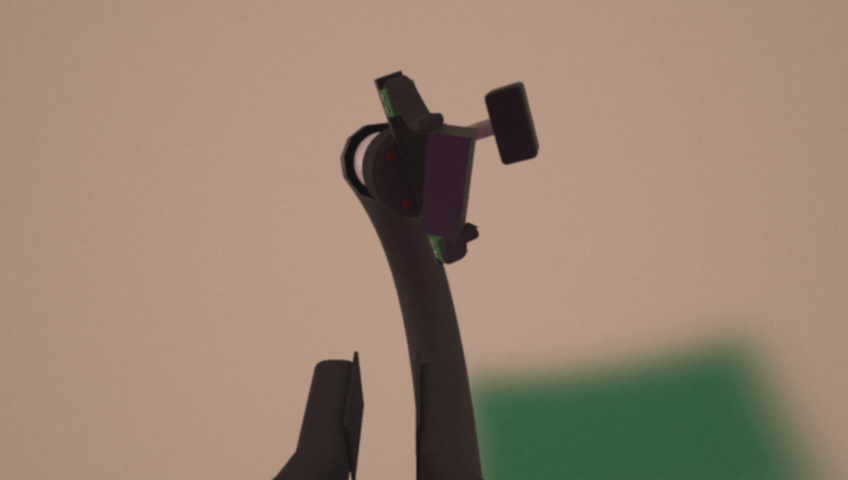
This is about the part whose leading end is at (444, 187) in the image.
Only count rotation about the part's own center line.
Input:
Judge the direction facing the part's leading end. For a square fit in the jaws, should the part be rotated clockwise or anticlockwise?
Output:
Anticlockwise
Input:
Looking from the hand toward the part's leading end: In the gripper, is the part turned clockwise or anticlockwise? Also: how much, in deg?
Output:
Anticlockwise, 23.3°
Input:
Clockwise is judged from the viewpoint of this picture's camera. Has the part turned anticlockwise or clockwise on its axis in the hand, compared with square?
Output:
Clockwise
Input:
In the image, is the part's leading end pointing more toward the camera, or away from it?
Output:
Toward
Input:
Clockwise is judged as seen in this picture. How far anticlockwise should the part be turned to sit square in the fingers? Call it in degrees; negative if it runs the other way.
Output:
23.3
